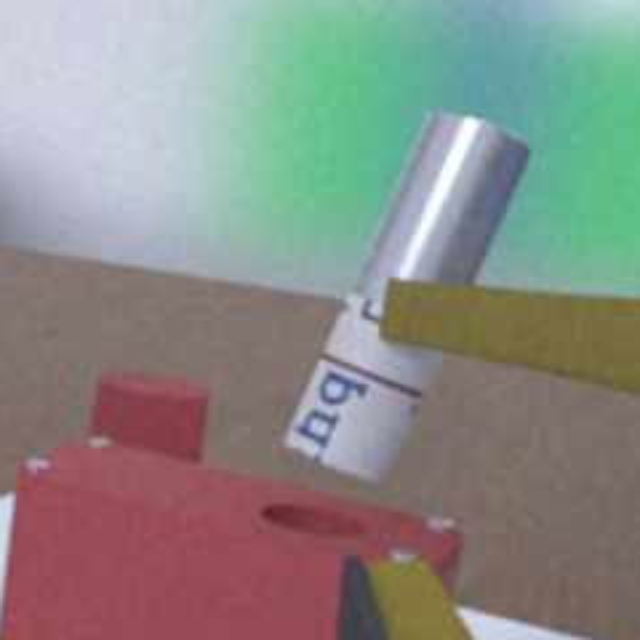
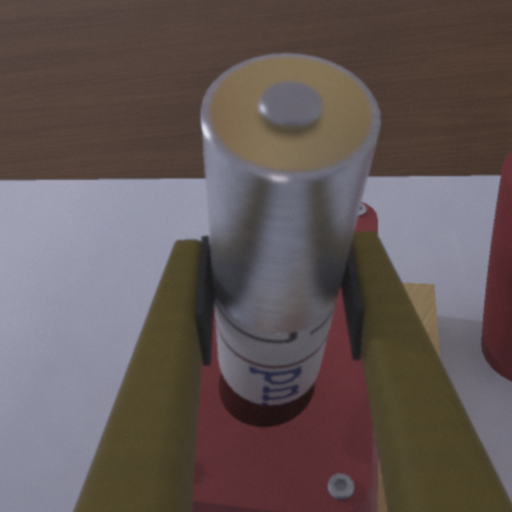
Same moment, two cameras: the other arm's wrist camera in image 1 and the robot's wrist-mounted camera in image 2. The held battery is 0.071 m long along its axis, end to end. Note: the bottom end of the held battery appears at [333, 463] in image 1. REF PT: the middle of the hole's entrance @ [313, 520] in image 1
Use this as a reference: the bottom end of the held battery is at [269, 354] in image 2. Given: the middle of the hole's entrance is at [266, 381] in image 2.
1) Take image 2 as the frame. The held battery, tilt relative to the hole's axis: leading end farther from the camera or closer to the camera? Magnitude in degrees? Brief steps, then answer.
If it were straight, the held battery would be seen about 37° from end-on
It's seen about 23° from end-on
Its top leans 37 - 23 = 14° closer to the camera, so its leading end points farther from the camera
=> 14° farther

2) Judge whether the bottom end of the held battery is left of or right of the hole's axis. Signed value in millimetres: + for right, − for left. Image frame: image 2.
+1.7

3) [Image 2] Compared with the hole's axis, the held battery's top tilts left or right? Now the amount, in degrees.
6° right

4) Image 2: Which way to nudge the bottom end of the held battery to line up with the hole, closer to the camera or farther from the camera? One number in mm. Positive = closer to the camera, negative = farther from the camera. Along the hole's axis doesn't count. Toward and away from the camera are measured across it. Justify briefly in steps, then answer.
Image 2: leading end at [269, 354], hole at [266, 381]
Image 1: leading end at [333, 463], hole at [313, 520]
Let g be the gap along the axis, d the offset away from image 2's camera, and s the offset to the right in image 2
s ≈ 1.7 mm
In image 2 it looks 5.0 mm out along the axis: 0.56 g + 0.83 d - 0.01 s = 5.0
In image 1 it looks 11.9 mm out along the axis: 0.97 g - 0.02 d + 0.26 s = 11.9
Solving: g = 11.8 mm, d = -1.9 mm
=> -1.9
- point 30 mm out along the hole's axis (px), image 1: [339, 374]
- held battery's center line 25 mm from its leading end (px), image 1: [384, 347]
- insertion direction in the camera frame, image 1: [-0.11, 0.97, 0.23]
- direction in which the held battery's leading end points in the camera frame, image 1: [-0.37, 0.92, 0.16]
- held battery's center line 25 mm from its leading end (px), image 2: [274, 295]
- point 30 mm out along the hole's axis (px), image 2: [247, 288]
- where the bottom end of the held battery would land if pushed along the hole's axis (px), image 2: [276, 387]
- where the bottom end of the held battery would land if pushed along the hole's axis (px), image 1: [323, 519]

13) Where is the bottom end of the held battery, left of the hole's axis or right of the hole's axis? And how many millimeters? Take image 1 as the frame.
1.8 mm right

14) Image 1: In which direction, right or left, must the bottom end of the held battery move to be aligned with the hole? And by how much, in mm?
1.8 mm left
